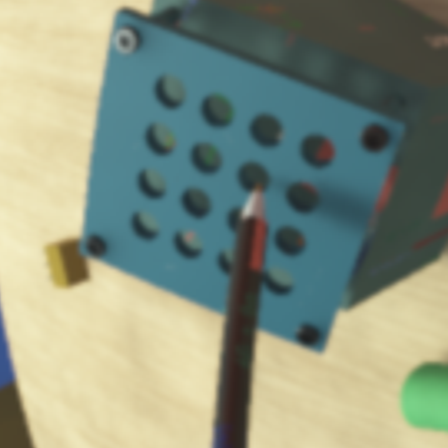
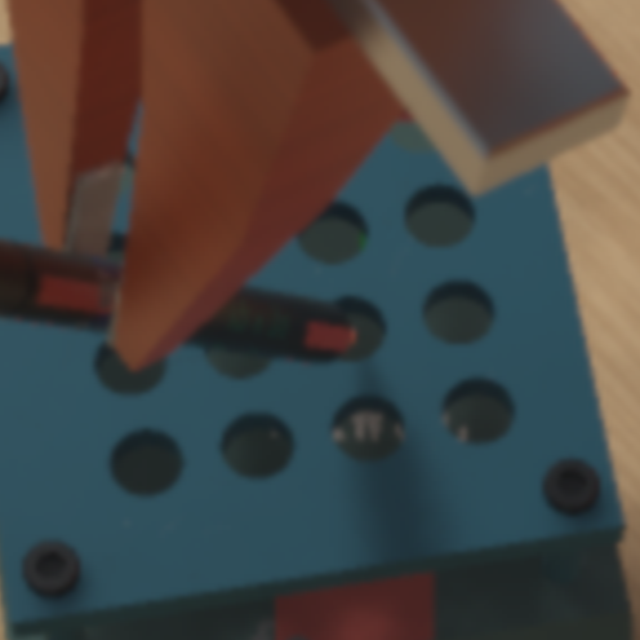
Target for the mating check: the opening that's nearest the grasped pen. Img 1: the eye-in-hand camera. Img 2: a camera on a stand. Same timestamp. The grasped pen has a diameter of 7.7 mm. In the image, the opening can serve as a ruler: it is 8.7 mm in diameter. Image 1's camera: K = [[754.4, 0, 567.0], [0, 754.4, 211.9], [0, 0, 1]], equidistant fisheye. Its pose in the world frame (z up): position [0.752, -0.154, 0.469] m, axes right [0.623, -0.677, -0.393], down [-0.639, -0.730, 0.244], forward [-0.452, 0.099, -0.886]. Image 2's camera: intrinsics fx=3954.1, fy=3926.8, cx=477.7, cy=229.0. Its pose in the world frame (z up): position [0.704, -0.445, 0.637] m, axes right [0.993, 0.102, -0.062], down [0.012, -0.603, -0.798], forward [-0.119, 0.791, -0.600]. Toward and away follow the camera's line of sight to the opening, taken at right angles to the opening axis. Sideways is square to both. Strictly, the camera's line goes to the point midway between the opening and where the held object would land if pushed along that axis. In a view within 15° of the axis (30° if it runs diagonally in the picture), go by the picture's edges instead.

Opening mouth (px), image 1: (253, 178)
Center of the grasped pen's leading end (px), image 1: (259, 184)
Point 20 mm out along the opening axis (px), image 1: (223, 216)
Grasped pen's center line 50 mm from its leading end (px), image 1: (235, 380)
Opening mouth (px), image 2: (350, 328)
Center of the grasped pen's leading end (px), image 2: (355, 338)
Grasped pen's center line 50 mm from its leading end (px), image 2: (191, 310)
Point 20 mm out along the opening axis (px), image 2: (348, 255)
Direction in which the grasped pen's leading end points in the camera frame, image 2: [0.32, 0.09, 0.94]
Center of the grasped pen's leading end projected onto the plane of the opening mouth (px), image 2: (355, 345)
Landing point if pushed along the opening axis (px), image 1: (262, 180)
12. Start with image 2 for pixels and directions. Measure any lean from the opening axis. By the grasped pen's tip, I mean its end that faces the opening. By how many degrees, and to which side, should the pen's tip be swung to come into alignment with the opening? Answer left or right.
20 degrees, left
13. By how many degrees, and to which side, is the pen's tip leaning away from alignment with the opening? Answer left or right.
20 degrees, right
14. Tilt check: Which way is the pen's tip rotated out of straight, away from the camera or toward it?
The tip is rotated 21° away from the camera.
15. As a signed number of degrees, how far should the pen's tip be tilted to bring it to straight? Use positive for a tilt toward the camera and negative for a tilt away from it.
+21°
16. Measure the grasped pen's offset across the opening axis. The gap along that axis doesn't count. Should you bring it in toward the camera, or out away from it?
Out away from it
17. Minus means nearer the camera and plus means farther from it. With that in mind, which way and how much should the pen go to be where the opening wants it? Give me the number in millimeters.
+2 mm
